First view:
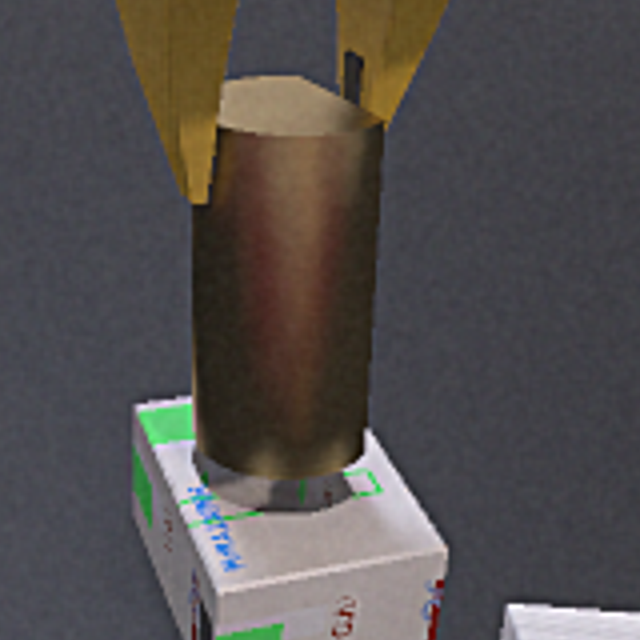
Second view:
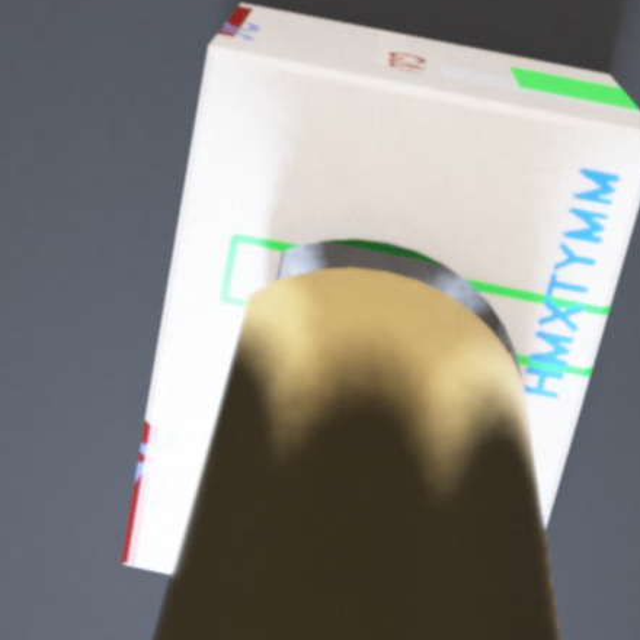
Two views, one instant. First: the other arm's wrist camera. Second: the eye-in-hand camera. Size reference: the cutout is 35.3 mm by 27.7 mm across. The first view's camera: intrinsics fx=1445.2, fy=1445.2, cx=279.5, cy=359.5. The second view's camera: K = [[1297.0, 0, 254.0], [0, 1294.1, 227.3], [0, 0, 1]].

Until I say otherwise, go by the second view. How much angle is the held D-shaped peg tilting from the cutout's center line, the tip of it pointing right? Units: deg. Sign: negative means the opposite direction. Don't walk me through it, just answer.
+1
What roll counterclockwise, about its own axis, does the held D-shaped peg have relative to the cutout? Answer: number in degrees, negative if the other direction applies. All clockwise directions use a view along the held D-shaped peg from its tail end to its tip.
+11
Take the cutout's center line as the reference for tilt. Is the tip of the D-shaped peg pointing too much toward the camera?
Yes
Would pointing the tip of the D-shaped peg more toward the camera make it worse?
Yes
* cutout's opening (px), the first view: (281, 458)
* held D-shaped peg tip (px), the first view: (282, 432)
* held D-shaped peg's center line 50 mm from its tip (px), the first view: (289, 190)
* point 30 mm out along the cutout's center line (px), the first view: (290, 329)
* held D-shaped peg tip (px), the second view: (350, 425)
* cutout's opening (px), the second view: (351, 398)
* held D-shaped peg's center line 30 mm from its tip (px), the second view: (330, 630)
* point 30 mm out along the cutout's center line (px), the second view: (342, 554)
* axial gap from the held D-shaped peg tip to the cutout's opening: 6.3 mm
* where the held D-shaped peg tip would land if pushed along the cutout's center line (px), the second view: (352, 398)
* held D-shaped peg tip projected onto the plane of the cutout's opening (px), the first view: (280, 458)
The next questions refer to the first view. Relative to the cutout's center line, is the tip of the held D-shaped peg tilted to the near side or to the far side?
near side
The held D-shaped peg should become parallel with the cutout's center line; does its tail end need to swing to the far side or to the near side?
near side
